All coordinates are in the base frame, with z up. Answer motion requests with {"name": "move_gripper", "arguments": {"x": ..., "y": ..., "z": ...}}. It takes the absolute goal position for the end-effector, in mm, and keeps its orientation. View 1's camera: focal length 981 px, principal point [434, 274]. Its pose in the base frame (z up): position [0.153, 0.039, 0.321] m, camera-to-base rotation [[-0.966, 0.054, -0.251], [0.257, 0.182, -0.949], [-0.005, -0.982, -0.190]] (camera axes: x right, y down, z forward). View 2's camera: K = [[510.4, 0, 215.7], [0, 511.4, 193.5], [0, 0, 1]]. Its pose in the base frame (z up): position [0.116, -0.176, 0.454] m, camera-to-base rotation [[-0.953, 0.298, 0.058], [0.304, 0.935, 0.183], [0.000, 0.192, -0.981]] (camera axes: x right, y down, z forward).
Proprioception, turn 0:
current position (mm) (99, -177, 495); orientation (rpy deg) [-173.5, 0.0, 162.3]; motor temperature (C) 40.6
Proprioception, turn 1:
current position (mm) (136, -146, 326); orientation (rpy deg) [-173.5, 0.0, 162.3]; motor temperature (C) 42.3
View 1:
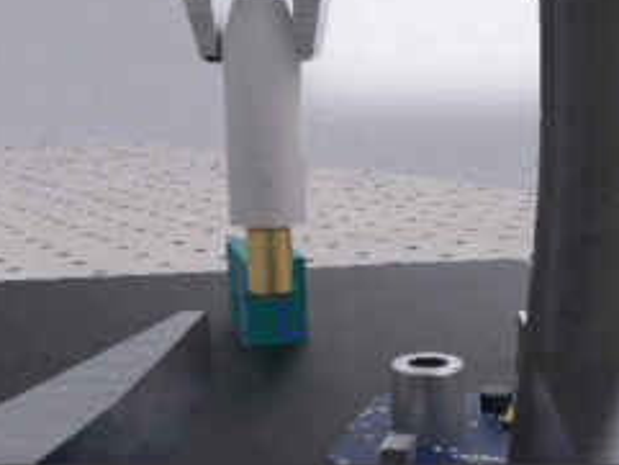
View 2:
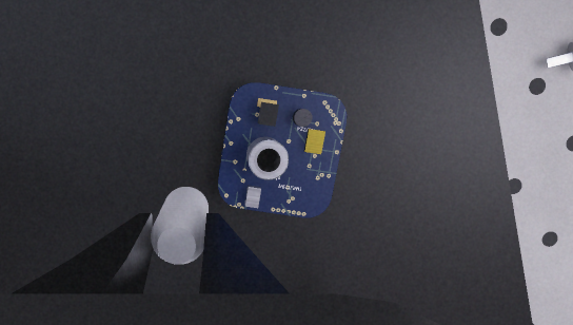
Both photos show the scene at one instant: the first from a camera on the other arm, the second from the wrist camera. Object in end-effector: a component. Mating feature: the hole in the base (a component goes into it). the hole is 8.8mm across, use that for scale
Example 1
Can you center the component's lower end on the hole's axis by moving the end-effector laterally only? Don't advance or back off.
{"name": "move_gripper", "arguments": {"x": 105, "y": -148, "z": 326}}

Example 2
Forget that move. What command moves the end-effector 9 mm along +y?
{"name": "move_gripper", "arguments": {"x": 136, "y": -137, "z": 326}}

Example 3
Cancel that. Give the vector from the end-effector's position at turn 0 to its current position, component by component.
(37, 31, -169)

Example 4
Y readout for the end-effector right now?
-146 mm
